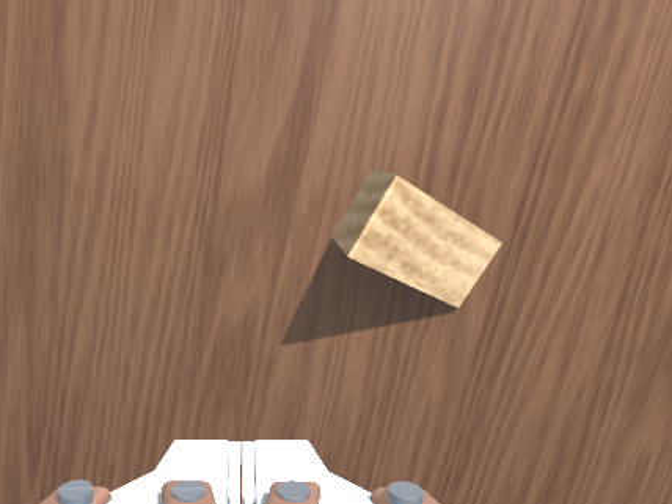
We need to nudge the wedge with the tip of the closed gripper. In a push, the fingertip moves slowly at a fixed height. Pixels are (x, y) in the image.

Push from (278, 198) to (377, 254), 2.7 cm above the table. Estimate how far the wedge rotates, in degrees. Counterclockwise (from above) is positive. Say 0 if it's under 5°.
20
